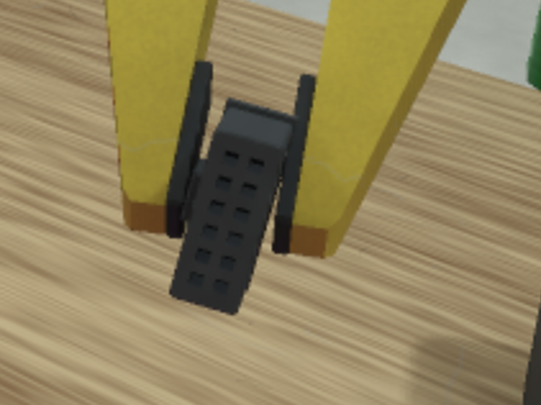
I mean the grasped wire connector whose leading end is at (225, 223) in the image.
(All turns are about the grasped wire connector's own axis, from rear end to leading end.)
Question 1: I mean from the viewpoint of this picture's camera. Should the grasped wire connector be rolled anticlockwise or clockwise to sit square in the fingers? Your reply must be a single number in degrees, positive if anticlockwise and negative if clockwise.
8
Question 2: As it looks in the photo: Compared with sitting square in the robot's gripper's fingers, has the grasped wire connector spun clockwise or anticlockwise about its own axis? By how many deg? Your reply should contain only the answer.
clockwise, 8°
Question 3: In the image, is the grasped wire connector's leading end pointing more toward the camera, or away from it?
toward
